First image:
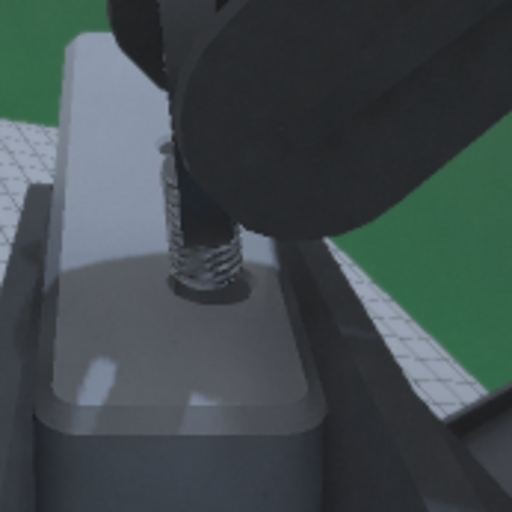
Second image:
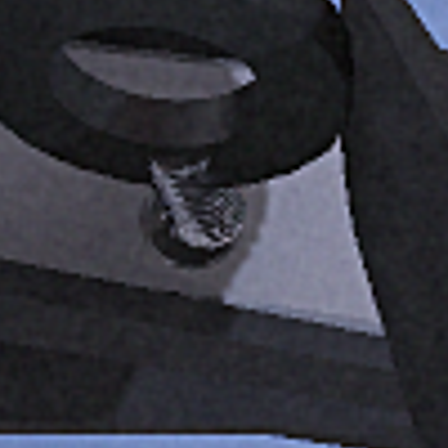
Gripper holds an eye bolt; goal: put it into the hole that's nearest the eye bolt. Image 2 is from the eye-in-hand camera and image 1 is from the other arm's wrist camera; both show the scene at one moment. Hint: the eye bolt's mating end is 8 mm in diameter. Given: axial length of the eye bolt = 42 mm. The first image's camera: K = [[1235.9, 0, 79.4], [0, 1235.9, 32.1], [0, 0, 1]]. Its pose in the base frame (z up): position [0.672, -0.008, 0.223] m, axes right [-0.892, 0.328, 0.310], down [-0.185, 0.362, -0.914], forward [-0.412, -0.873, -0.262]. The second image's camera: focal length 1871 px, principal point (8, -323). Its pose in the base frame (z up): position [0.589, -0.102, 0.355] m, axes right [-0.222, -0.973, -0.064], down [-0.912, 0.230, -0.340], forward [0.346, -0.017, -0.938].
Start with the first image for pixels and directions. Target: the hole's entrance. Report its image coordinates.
(212, 282)

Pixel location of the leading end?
(206, 267)

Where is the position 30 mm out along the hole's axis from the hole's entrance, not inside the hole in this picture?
(218, 15)

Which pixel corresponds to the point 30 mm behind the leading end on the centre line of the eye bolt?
(186, 29)

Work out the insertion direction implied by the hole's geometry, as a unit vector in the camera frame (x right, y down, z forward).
[0.01, 0.95, 0.30]

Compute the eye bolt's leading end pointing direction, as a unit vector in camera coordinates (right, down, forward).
[0.12, 0.86, 0.50]

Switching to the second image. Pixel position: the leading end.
(206, 213)

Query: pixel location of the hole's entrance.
(190, 220)

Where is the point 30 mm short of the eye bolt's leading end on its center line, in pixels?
(145, 30)

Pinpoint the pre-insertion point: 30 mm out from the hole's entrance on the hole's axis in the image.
(202, 76)

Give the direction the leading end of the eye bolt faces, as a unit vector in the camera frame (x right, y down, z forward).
[0.24, 0.71, 0.67]

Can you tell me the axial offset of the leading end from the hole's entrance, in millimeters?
1.0 mm

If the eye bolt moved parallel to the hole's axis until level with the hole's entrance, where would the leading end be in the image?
(206, 217)

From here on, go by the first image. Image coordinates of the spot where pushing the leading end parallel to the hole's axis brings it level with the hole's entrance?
(206, 275)

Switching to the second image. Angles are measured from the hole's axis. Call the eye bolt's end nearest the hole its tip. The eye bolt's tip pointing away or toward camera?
toward

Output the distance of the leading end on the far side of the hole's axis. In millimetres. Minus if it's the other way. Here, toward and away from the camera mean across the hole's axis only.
0.5

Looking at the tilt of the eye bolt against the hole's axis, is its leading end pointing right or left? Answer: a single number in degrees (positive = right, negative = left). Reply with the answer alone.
13

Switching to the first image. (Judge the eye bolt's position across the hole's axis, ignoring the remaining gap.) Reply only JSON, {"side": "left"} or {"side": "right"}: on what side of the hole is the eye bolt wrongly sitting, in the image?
{"side": "left"}

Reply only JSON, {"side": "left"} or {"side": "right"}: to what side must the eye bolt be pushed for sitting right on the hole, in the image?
{"side": "right"}

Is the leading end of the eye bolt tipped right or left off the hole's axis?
right
